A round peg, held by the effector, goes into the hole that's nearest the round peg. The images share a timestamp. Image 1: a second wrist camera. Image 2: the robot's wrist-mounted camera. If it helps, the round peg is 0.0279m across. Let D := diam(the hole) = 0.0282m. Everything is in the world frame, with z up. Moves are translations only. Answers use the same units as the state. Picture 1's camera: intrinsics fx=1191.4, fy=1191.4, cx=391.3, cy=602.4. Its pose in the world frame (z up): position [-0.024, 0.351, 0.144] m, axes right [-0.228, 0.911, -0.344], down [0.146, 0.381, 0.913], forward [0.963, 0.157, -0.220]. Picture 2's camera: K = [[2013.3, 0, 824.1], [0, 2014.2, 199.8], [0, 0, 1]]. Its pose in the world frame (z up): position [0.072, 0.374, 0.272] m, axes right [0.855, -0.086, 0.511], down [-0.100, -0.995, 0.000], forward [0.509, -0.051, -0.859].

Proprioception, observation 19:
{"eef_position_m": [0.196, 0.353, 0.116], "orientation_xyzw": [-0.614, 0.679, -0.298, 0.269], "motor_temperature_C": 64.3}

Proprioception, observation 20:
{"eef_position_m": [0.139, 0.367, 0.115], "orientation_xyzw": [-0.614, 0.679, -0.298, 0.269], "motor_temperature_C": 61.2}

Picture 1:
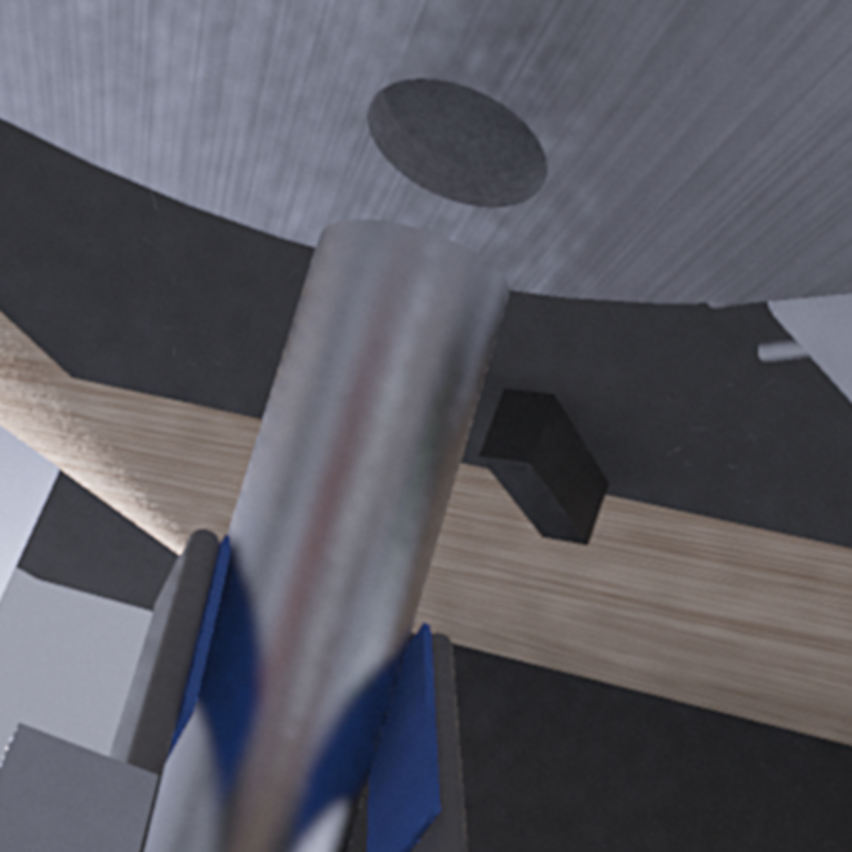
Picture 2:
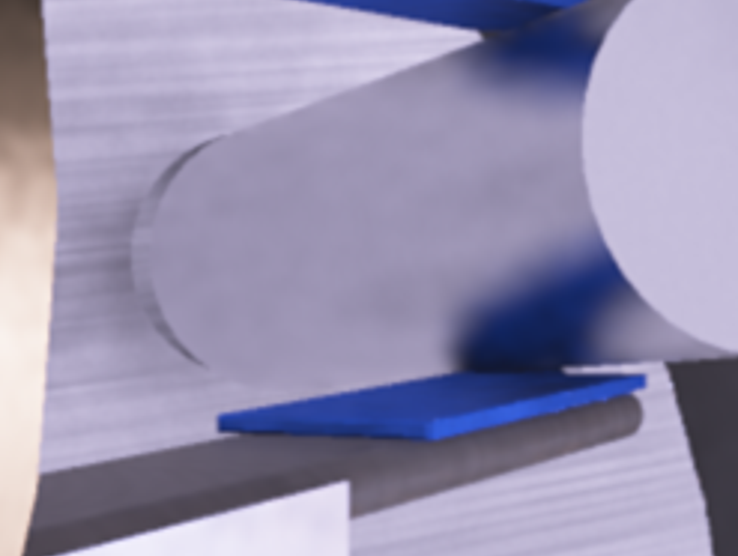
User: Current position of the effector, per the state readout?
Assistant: [0.139, 0.367, 0.115]
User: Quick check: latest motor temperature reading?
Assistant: 61.2 C
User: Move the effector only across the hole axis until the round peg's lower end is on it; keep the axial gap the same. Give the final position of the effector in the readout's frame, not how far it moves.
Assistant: [0.142, 0.366, 0.115]
